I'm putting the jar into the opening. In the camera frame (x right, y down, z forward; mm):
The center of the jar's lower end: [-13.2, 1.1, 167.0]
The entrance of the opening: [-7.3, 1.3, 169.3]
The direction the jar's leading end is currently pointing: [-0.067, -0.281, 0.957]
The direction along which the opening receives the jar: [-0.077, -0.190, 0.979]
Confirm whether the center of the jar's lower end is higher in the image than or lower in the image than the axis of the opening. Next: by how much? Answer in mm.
1 mm higher
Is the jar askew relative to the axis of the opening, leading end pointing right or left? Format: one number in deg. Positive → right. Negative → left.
1
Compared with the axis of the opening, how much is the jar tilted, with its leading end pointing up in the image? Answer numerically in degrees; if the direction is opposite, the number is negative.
5
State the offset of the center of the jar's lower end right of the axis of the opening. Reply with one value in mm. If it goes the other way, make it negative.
-6
